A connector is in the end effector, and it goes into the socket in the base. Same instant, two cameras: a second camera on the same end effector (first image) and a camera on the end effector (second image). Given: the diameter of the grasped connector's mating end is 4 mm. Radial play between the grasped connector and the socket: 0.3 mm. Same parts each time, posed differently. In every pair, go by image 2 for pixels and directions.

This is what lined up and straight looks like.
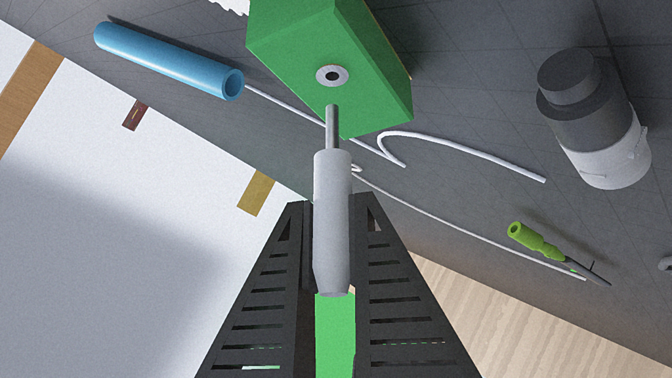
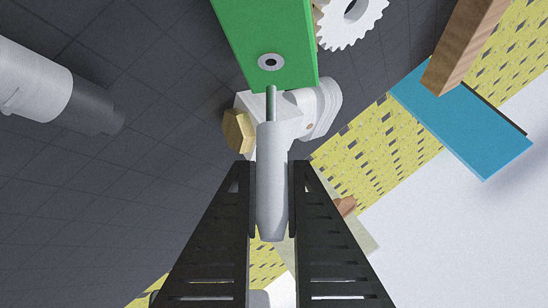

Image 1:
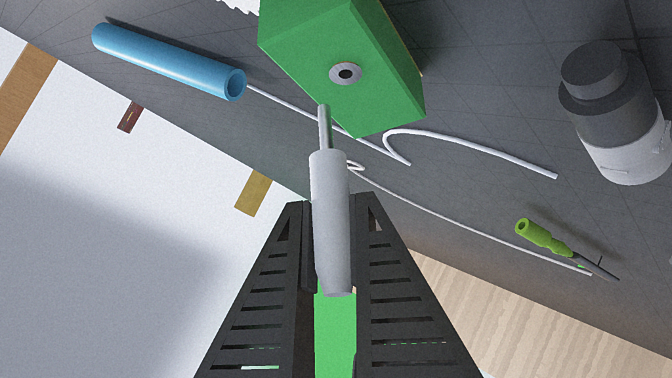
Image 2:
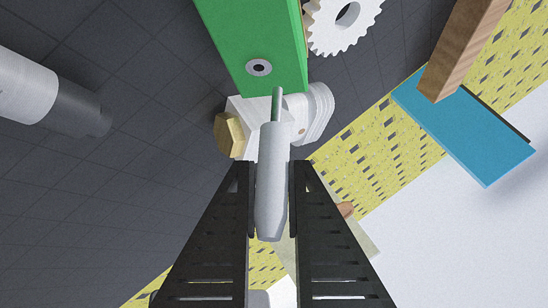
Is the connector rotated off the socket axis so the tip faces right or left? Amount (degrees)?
right, 2°
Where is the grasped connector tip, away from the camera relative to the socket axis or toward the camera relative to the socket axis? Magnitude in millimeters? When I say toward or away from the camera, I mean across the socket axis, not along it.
toward, 0.6 mm
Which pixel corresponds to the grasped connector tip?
(277, 88)
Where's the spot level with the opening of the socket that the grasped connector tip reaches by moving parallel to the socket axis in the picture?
(277, 67)
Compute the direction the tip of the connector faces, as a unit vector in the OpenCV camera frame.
[0.05, -0.90, 0.44]

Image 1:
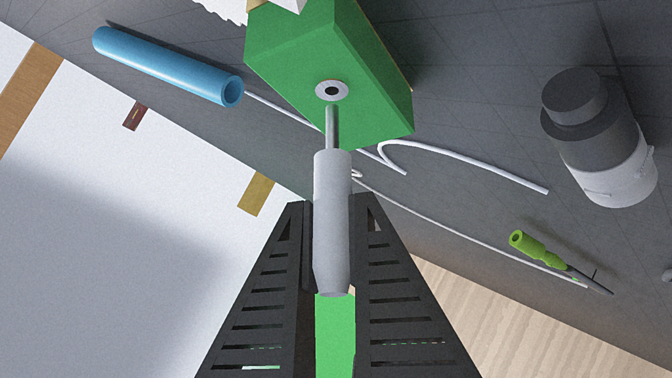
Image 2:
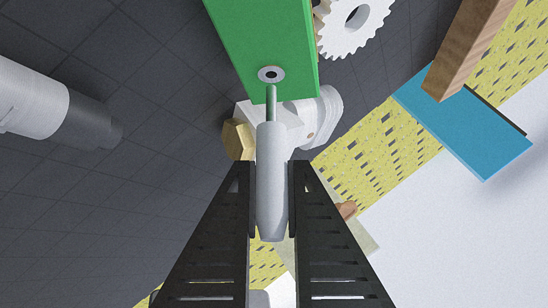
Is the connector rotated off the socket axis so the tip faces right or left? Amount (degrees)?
0°
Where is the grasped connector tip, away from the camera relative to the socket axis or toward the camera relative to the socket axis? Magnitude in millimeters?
toward, 0.2 mm
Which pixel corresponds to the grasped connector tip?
(271, 86)
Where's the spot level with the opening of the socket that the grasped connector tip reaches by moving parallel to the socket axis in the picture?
(271, 74)
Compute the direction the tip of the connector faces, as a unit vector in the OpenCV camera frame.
[-0.01, -0.91, 0.41]
